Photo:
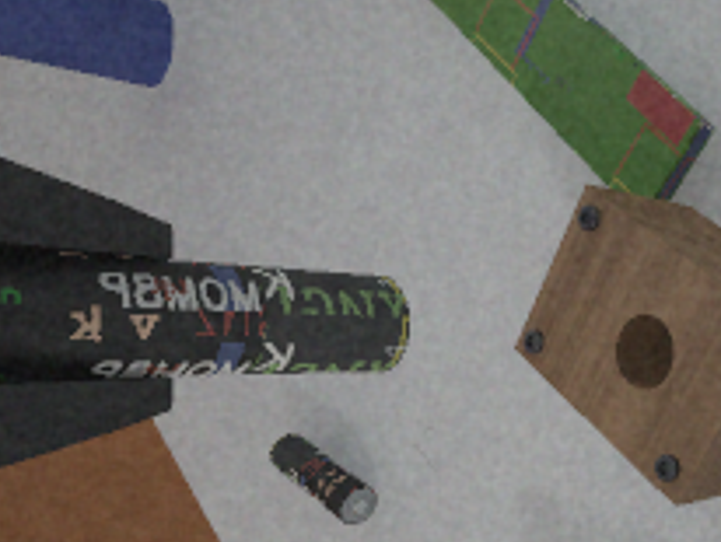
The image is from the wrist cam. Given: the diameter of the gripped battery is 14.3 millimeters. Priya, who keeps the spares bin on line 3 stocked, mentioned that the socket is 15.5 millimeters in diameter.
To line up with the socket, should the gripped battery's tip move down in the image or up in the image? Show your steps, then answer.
Tip at (383, 324), socket at (644, 352)
Gap along the axis ≈ 60.4 mm
Pushed straight in, it lands at (644, 331)
Its miss has a component of 20.7 px up in the image
Scale that way ≈ 4.9 px/mm
Offset = 20.7 / 4.9 = 4.2 mm
Answer: Down
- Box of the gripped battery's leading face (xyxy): [357, 276, 412, 371]
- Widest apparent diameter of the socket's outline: 76 px
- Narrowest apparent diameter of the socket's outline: 58 px
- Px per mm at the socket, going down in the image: 4.9
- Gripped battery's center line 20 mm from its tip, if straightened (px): (250, 320)
